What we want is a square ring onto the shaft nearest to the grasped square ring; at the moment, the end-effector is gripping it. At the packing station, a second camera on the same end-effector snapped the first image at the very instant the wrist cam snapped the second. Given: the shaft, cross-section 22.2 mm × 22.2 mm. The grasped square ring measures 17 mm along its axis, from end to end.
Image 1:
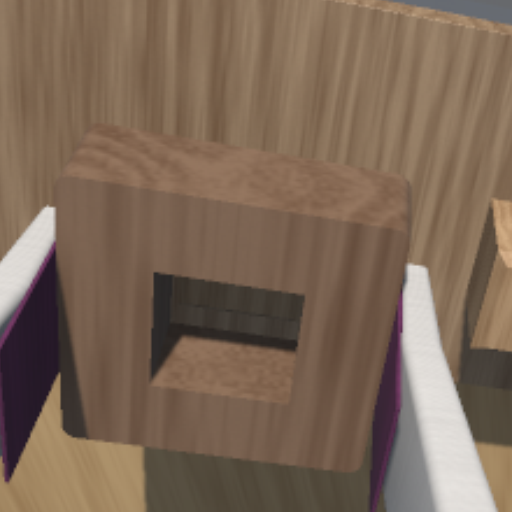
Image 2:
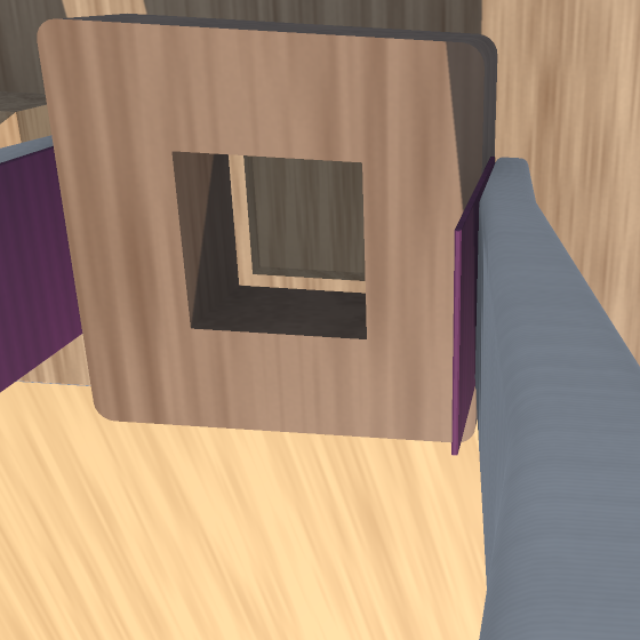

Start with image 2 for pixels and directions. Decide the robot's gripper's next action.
It's lined up and straight, so push it straight on.
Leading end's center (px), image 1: (240, 280)
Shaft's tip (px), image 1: (242, 269)
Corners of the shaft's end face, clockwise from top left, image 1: (192, 216), (300, 234), (289, 318), (186, 303)
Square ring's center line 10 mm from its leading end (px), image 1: (231, 314)
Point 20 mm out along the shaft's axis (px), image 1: (225, 339)
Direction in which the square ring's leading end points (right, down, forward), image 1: [-0.03, -0.60, 0.80]
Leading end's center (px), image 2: (312, 214)
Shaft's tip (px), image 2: (318, 210)
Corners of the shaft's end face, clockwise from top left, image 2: (251, 142), (380, 150), (382, 274), (260, 266)
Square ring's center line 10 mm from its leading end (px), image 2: (290, 233)
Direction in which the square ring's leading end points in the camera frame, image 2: [0.03, -0.37, 0.93]
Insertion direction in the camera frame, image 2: [0.03, -0.37, 0.93]
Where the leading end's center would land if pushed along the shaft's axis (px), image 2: (318, 209)
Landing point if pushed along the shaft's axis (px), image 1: (242, 270)
